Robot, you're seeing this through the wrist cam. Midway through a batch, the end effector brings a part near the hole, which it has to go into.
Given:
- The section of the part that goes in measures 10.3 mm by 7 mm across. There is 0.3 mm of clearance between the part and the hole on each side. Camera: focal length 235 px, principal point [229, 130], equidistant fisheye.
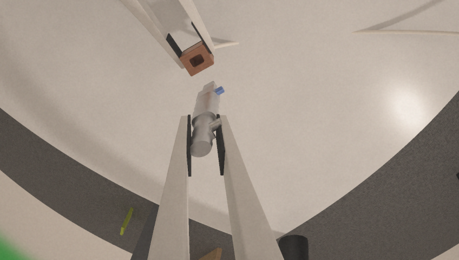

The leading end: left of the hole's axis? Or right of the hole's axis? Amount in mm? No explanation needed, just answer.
13.0 mm right
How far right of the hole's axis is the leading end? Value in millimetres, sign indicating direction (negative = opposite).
13.0
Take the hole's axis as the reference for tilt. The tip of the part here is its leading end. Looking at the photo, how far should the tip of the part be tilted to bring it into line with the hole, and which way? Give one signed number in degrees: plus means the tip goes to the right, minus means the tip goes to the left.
-3°
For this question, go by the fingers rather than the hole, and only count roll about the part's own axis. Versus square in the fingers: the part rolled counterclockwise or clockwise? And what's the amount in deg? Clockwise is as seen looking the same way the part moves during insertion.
31 degrees counterclockwise
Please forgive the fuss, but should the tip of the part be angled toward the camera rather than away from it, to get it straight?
Yes
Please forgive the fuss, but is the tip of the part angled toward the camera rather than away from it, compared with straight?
No
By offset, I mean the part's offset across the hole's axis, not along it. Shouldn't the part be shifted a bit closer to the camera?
Yes
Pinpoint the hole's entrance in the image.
[196, 60]
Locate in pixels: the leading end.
[210, 86]
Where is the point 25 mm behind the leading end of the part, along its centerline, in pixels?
[208, 96]
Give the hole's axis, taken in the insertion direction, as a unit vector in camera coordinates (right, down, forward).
[-0.07, -0.54, 0.84]
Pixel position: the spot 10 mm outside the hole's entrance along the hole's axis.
[196, 64]
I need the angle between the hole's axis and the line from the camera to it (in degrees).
16
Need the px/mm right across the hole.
1.2
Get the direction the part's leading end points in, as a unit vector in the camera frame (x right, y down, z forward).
[-0.02, -0.48, 0.88]
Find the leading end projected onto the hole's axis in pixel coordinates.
[196, 61]
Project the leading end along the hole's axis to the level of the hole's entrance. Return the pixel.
[210, 85]
